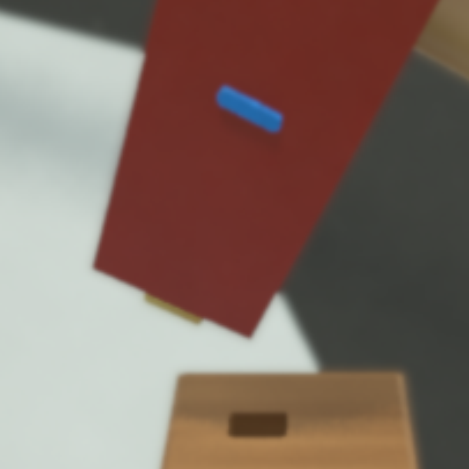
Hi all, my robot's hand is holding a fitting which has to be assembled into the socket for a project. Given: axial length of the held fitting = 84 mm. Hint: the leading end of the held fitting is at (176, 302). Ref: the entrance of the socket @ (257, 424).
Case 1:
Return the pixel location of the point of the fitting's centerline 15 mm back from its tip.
(223, 182)
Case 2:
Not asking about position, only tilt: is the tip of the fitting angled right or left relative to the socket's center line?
Left
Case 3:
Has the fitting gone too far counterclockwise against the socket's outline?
No
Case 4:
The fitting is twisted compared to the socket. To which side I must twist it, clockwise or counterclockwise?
Counterclockwise
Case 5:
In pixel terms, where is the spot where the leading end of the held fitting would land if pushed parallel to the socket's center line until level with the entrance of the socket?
(193, 424)
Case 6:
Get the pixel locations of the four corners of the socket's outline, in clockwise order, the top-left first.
(229, 411), (287, 411), (286, 437), (227, 437)
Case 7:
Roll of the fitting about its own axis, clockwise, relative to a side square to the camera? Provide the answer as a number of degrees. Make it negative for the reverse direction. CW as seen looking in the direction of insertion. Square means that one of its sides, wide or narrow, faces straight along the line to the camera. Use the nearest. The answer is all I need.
+1.7
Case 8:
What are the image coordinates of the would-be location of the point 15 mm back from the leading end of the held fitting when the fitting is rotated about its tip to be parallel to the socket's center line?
(155, 145)
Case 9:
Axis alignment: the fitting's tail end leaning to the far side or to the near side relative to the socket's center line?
Near side
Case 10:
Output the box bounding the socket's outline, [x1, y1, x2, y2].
[227, 411, 287, 437]
